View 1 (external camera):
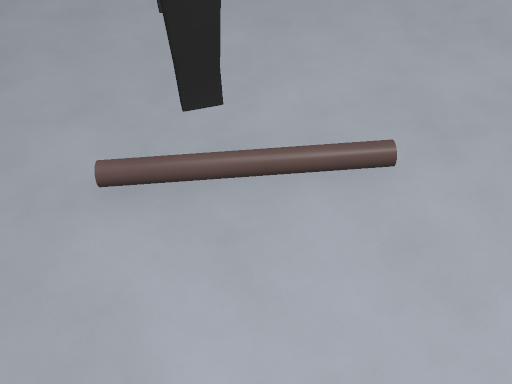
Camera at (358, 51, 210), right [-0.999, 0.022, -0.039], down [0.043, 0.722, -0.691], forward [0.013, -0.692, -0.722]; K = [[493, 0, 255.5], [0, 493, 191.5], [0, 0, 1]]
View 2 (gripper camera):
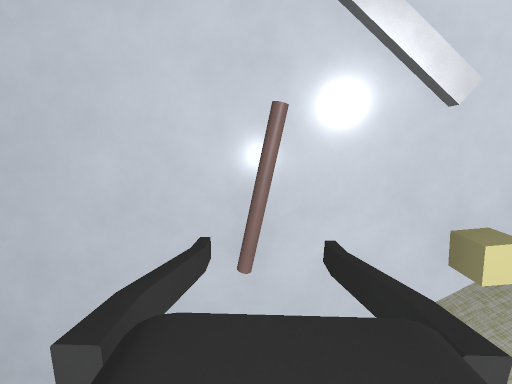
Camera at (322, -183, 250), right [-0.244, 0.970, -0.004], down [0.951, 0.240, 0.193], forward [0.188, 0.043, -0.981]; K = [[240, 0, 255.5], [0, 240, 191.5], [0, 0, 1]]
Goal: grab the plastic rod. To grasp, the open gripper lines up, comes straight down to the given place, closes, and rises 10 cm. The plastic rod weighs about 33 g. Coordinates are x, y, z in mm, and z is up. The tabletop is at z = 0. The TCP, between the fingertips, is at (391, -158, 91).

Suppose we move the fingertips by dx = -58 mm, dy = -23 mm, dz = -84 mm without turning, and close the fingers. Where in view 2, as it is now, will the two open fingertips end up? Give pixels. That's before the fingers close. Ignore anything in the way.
(216, 154) and (296, 157)

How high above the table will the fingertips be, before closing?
7 mm

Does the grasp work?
Yes

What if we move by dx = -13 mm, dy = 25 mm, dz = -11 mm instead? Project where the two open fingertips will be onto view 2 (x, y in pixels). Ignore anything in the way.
(250, 234) and (357, 237)

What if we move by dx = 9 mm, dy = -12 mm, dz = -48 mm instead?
(206, 232) and (294, 234)
